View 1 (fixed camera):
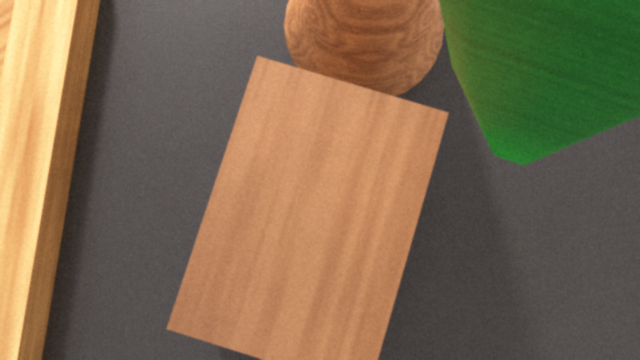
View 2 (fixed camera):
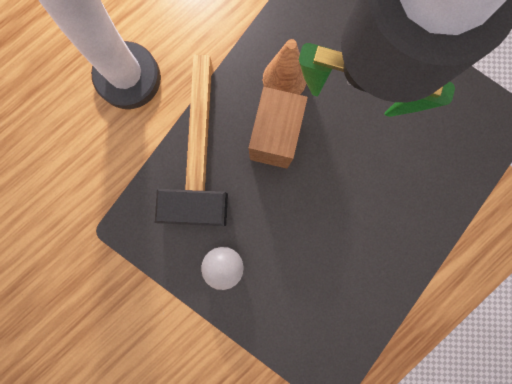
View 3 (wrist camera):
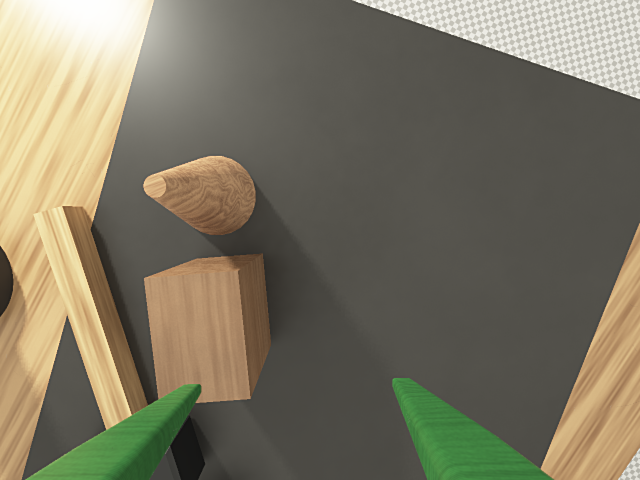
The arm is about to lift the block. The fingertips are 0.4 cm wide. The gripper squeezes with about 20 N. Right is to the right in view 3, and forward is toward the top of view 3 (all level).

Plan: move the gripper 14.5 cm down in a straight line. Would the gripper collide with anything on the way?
Yes.
